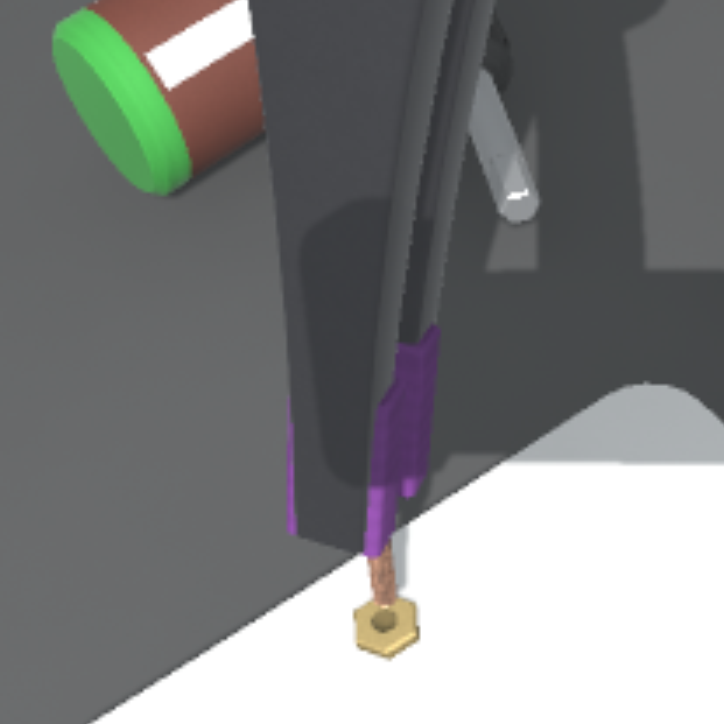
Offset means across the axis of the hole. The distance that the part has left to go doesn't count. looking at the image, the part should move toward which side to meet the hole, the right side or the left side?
the left side

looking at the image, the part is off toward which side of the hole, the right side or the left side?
the right side

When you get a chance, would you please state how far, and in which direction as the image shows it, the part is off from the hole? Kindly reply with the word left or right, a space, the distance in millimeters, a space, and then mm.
right 1.1 mm

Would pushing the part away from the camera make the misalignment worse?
No

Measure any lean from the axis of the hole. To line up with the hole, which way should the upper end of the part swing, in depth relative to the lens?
Toward the lens

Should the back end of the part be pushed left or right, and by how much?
Left, 10°

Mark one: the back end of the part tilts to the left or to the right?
right

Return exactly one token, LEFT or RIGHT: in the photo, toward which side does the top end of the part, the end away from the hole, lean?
RIGHT
